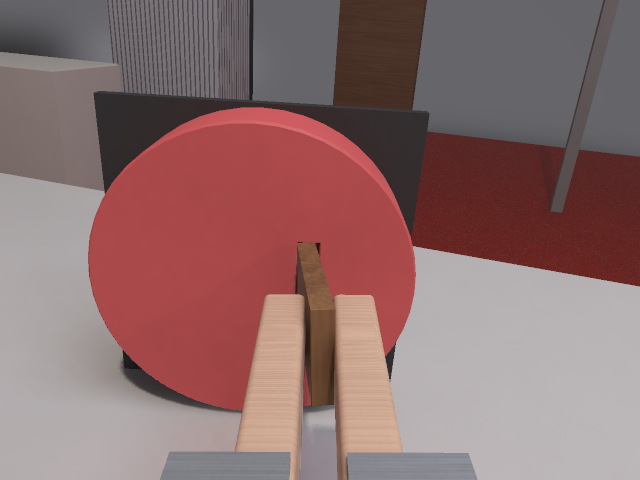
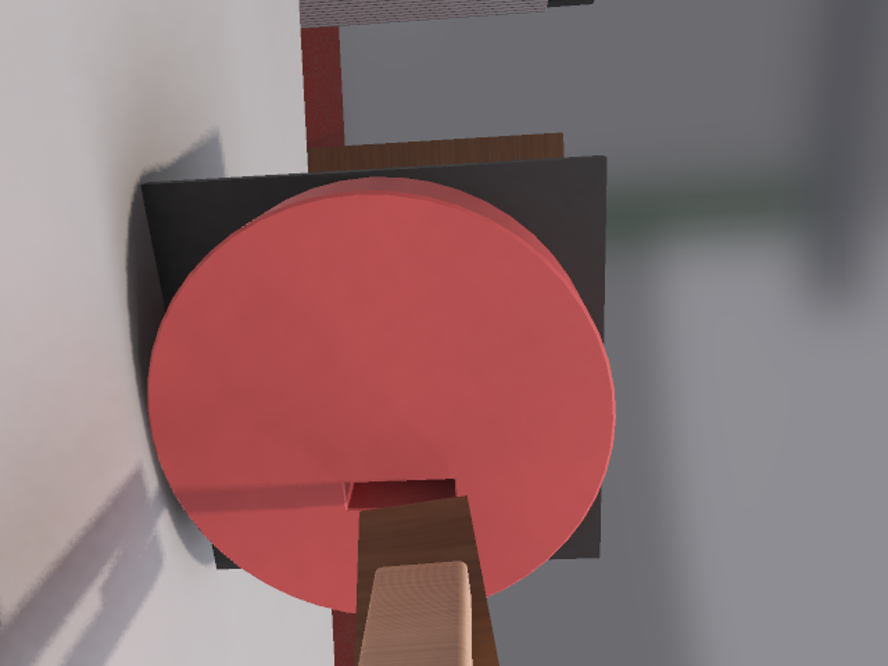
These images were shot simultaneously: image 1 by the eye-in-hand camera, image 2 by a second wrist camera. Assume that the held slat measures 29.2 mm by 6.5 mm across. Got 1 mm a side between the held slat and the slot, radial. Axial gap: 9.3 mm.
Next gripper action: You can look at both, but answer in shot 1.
Tilt the held slat's back end 6° left and 6° to the far side, pivoting on its tip. Twist it 3° clockwise, as seen from its back end. Move the held slat 4.8 mm to the far side. Then guide it straight in.
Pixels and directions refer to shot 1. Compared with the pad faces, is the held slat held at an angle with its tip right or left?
left
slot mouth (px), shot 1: [306, 279]
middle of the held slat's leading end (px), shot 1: [306, 280]
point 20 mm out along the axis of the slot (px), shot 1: [305, 306]
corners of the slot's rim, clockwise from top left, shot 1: [297, 242], [319, 243], [315, 314], [293, 313]
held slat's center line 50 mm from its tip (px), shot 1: [320, 347]
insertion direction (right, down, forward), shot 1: [0.01, -0.41, 0.91]
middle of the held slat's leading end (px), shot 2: [414, 512]
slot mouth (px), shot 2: [400, 494]
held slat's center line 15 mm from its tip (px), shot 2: [417, 550]
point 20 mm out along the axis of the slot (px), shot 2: [393, 536]
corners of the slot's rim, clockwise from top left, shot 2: [343, 483], [454, 479], [456, 505], [347, 509]
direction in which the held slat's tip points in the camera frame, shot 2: [-0.08, -0.42, 0.90]
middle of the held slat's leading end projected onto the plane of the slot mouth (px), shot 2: [417, 493]
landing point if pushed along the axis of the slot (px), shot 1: [306, 268]
